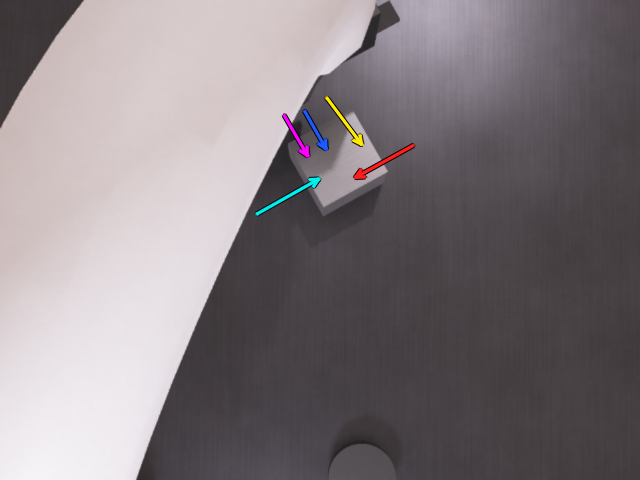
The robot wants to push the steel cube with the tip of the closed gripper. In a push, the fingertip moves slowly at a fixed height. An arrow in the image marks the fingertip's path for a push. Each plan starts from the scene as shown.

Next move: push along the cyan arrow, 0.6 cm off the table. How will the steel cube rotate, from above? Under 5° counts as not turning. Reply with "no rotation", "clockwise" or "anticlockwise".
no rotation

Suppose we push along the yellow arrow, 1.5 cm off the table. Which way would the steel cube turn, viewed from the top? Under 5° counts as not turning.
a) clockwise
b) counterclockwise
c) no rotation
a

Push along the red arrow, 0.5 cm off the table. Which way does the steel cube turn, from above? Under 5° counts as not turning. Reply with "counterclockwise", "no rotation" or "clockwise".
clockwise
